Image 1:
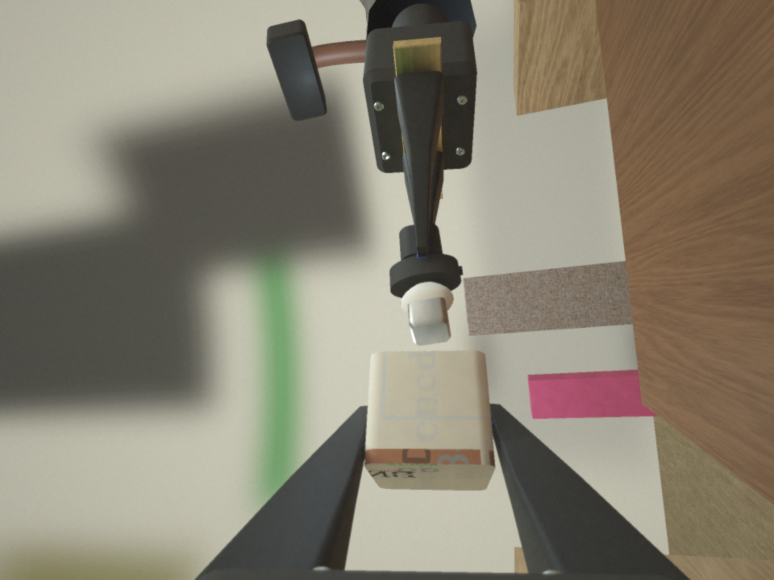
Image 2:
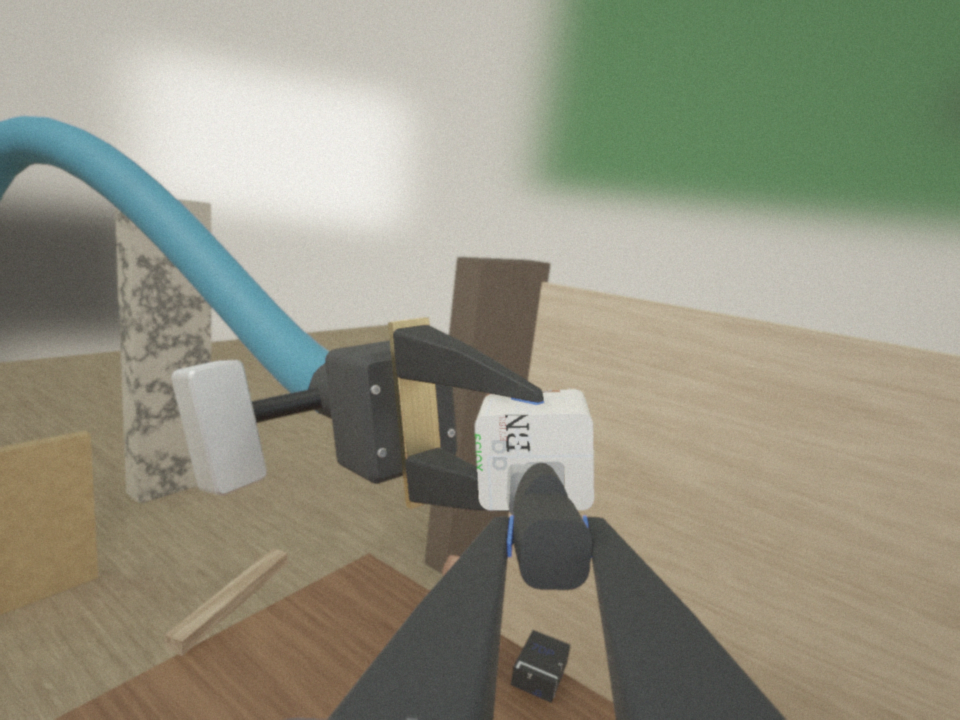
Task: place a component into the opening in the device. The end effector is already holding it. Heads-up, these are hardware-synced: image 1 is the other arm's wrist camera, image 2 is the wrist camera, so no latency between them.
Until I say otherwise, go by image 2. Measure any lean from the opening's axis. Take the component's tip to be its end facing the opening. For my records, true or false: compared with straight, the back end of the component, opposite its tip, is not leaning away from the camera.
True

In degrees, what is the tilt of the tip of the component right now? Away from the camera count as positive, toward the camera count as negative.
+5°
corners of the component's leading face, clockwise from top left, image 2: (510, 464), (547, 465), (545, 501), (508, 500)

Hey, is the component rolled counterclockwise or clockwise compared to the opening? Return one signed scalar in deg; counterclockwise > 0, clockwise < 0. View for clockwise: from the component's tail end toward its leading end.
-6

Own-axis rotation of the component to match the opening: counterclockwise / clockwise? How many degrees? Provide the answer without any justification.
counterclockwise, 6 degrees
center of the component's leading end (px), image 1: (430, 334)
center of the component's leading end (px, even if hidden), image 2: (527, 483)
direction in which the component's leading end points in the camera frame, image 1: [0.03, 0.75, -0.67]
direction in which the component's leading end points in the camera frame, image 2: [-0.05, -0.12, 0.99]
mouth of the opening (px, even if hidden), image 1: (448, 379)
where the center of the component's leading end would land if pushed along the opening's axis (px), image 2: (528, 465)

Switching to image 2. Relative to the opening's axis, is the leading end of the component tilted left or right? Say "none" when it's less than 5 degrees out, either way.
left

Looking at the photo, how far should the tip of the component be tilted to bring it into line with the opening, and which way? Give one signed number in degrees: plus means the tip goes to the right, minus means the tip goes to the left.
9°
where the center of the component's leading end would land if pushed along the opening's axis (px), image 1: (431, 373)

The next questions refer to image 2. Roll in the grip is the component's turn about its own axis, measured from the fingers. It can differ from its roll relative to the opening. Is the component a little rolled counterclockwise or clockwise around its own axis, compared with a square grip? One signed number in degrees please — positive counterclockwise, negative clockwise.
-5
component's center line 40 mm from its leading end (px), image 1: (422, 262)
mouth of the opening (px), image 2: (544, 480)
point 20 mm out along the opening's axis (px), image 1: (446, 333)

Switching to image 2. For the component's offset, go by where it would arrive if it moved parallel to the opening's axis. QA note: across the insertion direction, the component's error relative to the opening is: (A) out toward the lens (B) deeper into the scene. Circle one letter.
A
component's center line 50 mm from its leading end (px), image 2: (551, 544)

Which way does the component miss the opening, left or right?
left

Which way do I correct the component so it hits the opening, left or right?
right

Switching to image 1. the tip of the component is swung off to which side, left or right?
right

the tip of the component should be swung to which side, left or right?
left
